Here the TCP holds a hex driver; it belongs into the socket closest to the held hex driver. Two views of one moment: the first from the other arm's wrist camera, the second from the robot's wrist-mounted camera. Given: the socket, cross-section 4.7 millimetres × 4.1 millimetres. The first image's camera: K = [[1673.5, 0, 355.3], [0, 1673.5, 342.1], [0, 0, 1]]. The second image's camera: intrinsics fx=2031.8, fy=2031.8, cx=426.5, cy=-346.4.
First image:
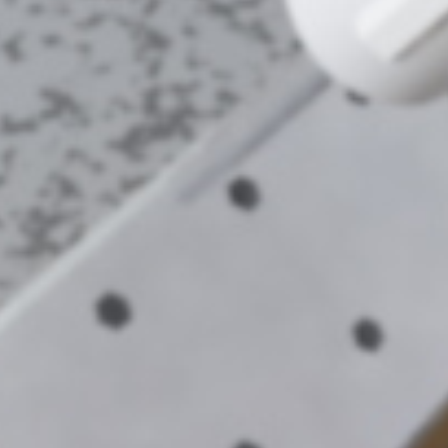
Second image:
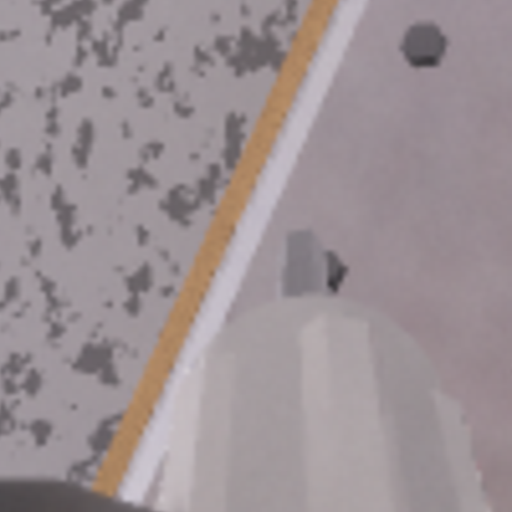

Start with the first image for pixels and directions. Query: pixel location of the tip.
(183,187)
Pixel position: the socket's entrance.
(113,311)
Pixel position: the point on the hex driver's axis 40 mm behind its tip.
(366,21)
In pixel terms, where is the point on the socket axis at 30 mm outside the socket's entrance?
(221,222)
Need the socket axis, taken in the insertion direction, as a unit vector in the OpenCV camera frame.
[-0.47, 0.27, 0.84]
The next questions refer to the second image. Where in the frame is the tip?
(301,251)
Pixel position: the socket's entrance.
(321,272)
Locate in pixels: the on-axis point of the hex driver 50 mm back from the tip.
(312,477)
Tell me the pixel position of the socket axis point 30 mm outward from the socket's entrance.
(330,379)
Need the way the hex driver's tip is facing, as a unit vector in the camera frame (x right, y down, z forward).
[-0.07, 0.02, 1.00]
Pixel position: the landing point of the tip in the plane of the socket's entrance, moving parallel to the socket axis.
(298,194)
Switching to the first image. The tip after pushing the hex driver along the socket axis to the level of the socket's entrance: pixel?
(117,247)
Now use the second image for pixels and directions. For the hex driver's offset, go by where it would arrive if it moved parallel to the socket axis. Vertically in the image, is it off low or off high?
High
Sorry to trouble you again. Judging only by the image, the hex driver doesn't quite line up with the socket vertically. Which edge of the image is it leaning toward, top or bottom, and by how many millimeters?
Top, 7 mm
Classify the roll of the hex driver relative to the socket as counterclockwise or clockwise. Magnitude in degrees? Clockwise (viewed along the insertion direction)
Unclear from this view: probably between 2 degrees clockwise and 26 degrees counterclockwise. I'd look again from closer, or from another side.
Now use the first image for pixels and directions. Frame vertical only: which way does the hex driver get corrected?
Toward the bottom
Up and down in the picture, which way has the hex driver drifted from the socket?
Up
